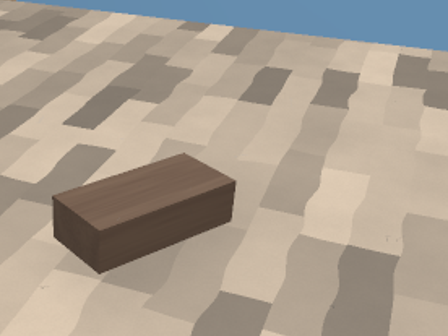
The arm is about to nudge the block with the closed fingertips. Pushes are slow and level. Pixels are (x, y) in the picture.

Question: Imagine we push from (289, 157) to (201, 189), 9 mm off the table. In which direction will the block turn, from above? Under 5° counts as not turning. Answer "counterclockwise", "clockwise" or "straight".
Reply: straight
